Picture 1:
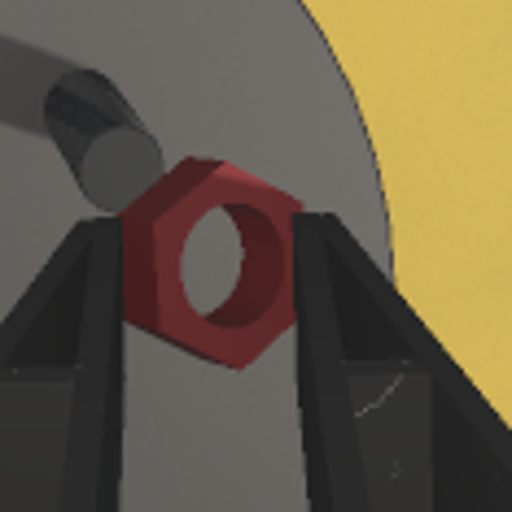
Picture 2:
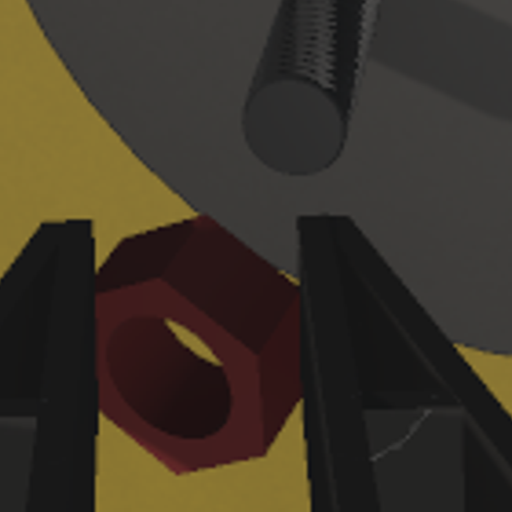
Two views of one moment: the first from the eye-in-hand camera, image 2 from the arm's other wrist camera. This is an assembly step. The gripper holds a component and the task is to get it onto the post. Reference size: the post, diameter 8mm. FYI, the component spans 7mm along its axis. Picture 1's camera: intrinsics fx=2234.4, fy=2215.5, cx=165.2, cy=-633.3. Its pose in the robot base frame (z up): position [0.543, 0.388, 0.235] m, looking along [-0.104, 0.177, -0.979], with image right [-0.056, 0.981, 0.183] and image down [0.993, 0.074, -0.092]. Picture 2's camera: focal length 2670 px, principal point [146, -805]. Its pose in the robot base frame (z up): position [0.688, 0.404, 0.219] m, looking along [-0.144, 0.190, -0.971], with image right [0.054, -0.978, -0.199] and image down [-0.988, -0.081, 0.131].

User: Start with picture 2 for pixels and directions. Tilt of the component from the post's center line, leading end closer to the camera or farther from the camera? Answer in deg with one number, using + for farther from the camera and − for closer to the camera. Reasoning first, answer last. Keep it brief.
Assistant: Leading end at [216, 308]
10 mm back along its center line: [144, 412]
If it were straight, that would be at [187, 396]
The difference has a component of 35.4 px farther from the camera
At about 14.83 px/mm, that's 35.4 / 14.83 = 2.4 mm
Its tail end leans asin(2.4 / 10) = 14° that way, so its leading end points closer to the camera
=> -14
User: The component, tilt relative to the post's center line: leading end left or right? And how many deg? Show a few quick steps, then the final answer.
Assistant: Leading end at [216, 308]
10 mm back along its center line: [144, 412]
If it were straight, that would be at [187, 396]
The difference has a component of 37.0 px left
At about 16.6 px/mm, that's 37.0 / 16.6 = 2.2 mm
Its tail end leans asin(2.2 / 10) = 13° that way, so its leading end points right
=> Right, 13°
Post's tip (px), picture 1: [121, 170]
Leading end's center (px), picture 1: [191, 256]
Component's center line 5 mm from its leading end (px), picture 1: [222, 262]
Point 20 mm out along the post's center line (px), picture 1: [162, 236]
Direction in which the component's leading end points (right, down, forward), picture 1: [-0.45, 0.25, 0.86]
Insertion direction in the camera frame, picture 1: [-0.18, 0.09, 0.98]
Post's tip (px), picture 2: [293, 127]
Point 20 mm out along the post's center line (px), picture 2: [249, 269]
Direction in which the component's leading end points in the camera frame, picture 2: [0.46, -0.28, 0.84]
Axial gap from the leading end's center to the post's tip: 25.3 mm
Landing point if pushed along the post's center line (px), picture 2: [276, 124]
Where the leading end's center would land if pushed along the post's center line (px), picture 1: [136, 170]
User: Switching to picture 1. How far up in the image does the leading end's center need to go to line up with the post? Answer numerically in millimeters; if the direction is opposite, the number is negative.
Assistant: 0.1
